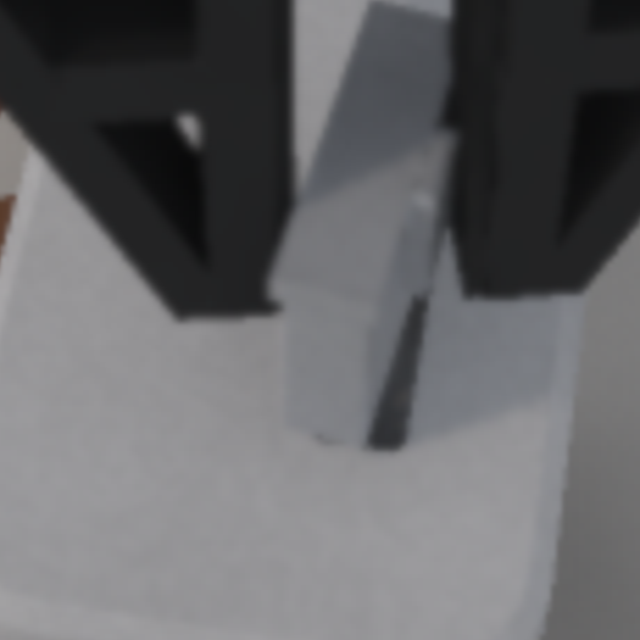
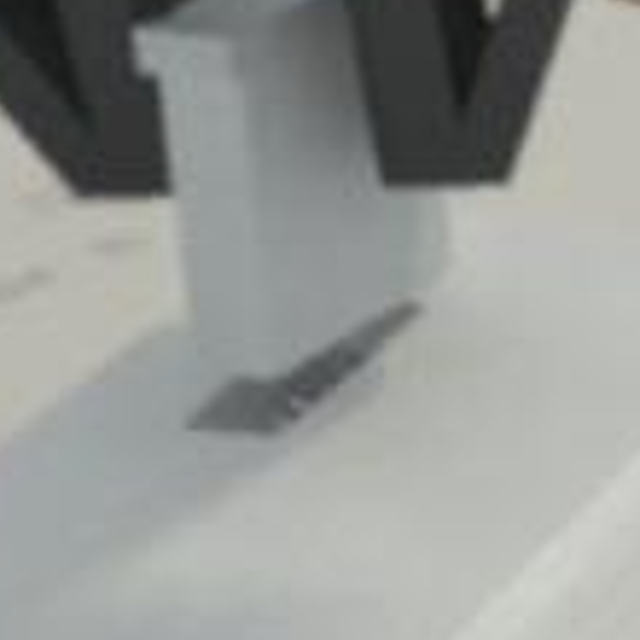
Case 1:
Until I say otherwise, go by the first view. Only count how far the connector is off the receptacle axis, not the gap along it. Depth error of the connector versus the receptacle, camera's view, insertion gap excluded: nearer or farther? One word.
nearer
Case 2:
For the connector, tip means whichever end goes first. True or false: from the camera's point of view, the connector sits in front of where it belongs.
True
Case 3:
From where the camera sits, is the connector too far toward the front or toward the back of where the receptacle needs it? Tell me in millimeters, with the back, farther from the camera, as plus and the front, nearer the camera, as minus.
-1.1 mm
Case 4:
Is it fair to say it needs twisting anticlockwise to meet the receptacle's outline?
Yes
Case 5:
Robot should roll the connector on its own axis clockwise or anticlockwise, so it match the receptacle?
anticlockwise
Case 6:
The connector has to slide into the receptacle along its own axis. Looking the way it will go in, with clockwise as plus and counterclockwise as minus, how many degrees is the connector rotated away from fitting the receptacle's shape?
+7°
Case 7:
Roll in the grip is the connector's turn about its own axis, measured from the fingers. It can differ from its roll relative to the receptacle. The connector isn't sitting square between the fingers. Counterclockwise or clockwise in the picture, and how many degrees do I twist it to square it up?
Counterclockwise, 22°
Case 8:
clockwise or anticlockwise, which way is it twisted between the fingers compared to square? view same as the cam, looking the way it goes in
clockwise
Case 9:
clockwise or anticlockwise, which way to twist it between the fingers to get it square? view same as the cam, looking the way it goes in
anticlockwise
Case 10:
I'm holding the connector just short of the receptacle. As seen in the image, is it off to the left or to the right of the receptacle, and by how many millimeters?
To the left, 0.8 mm
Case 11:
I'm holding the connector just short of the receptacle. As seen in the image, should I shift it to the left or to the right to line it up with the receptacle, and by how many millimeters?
To the right, 0.8 mm
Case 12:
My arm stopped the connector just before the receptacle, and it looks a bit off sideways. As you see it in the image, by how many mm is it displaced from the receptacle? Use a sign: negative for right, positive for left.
+0.8 mm
